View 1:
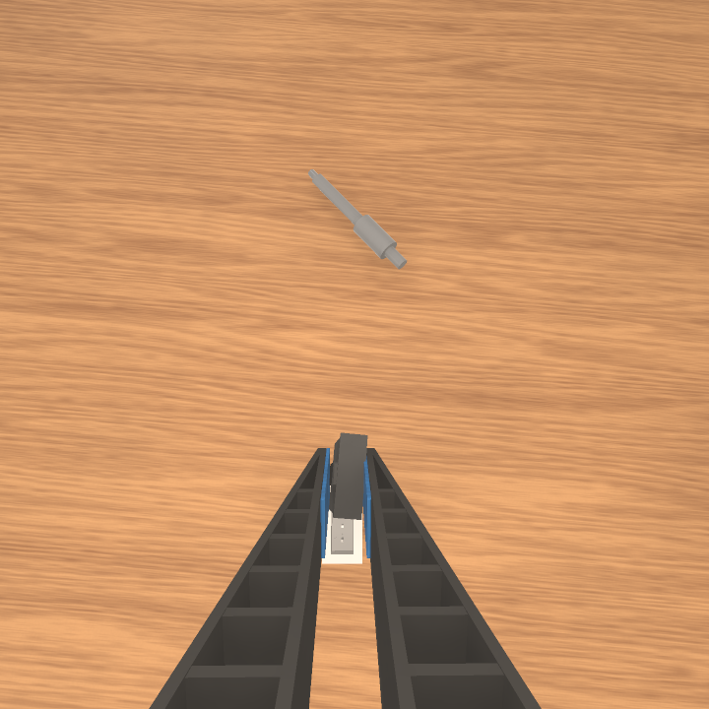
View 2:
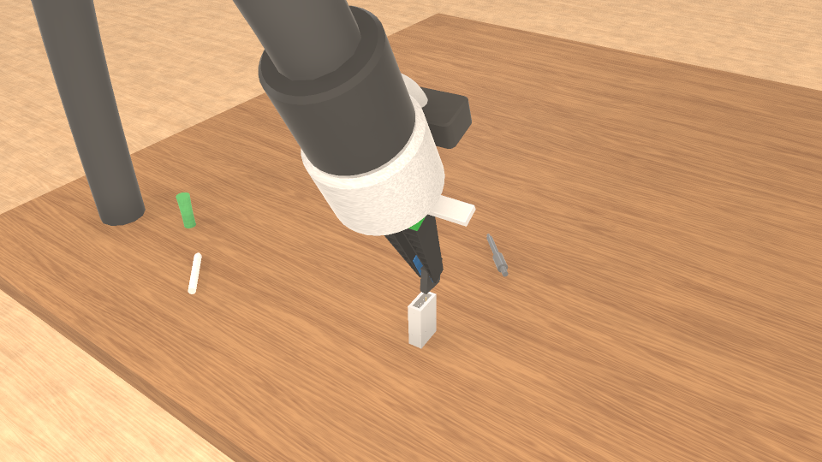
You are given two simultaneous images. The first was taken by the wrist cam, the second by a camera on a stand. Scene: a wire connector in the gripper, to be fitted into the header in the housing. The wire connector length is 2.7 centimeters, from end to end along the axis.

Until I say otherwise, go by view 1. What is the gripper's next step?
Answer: Tilt the wire connector's back end 5 degrees left, pivoting on its leading end. Roll it 5 degrees counterclockwise, as seen from its back end. Move the wire connector 13.0 mm down in the image. Then slide it straight in.
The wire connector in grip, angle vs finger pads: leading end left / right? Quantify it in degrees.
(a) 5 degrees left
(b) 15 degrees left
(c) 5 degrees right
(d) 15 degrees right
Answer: a
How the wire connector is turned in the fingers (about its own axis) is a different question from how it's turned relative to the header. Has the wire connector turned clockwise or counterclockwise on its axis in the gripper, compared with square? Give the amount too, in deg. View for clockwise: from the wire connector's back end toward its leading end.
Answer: 5 degrees clockwise
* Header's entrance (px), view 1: (342, 519)
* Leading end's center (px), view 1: (342, 476)
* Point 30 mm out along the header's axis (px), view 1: (341, 524)
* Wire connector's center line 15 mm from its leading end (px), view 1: (346, 476)
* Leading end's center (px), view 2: (429, 286)
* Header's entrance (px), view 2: (422, 300)
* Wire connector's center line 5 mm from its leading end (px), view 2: (430, 282)
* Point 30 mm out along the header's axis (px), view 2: (421, 272)
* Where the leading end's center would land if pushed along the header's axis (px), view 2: (429, 291)
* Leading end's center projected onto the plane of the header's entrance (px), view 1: (342, 477)
